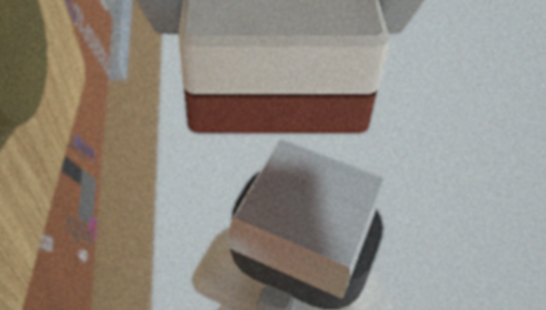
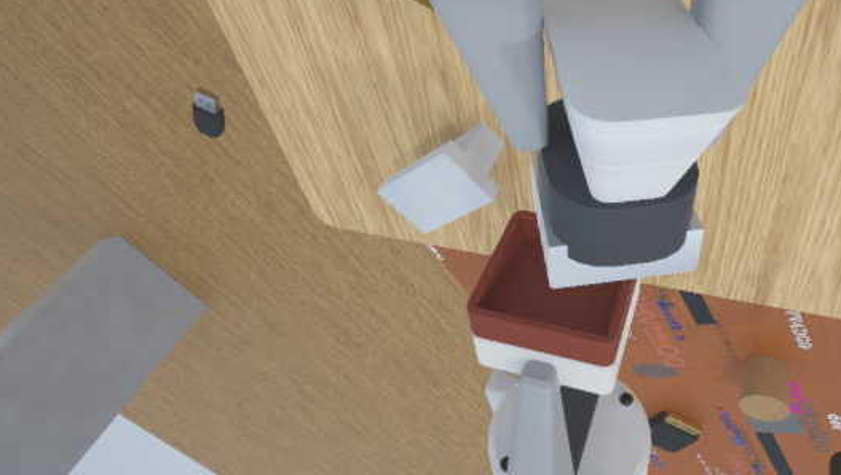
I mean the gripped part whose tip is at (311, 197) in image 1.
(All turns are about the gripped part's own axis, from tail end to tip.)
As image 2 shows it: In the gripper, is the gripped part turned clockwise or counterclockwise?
counterclockwise

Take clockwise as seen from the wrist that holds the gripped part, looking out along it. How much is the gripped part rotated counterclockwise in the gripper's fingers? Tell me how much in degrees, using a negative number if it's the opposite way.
9.1

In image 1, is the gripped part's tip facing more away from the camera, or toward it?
toward
